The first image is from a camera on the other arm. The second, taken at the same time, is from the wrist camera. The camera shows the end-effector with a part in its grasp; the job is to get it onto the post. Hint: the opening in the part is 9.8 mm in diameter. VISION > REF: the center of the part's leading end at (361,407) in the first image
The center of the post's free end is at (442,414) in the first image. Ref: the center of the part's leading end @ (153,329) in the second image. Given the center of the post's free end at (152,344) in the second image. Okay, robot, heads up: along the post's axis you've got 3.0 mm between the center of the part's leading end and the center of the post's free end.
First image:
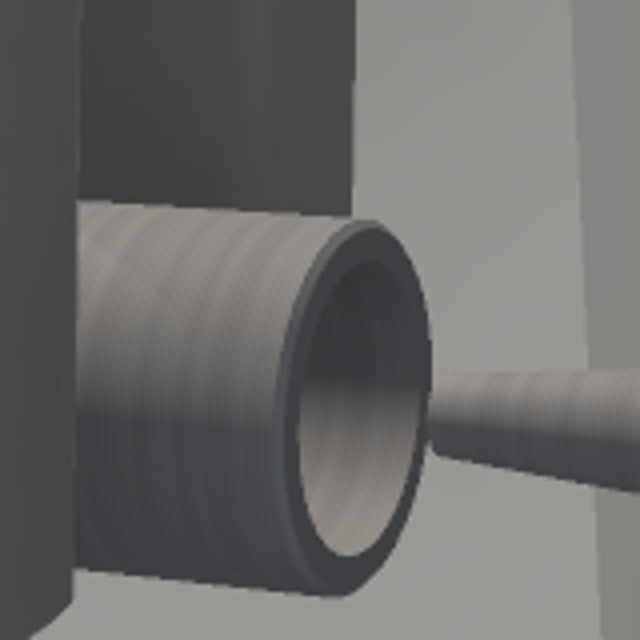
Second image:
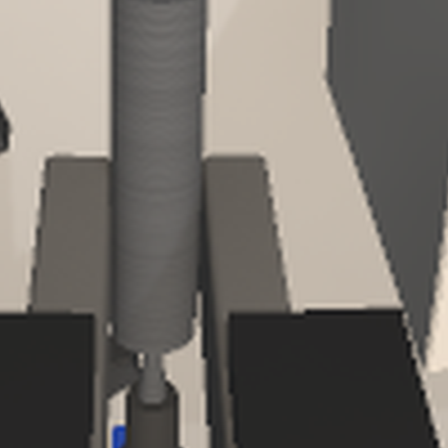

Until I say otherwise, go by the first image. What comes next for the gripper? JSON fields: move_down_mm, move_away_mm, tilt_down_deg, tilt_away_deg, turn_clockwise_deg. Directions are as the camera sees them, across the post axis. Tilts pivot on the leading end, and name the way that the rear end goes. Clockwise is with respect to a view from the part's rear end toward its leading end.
{"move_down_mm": 0.0, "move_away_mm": 0.0, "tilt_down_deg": 0, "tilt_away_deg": 0, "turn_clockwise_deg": 0}
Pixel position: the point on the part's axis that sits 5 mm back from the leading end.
(231,395)
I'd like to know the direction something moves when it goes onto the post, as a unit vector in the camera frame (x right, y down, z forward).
[0.92, -0.03, -0.38]
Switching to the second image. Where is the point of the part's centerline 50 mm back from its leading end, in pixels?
(158,25)
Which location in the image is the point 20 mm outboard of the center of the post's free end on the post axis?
(154,237)
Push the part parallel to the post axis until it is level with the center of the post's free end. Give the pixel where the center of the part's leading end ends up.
(153,345)
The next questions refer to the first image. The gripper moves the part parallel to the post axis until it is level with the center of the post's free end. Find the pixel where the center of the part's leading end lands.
(443,413)
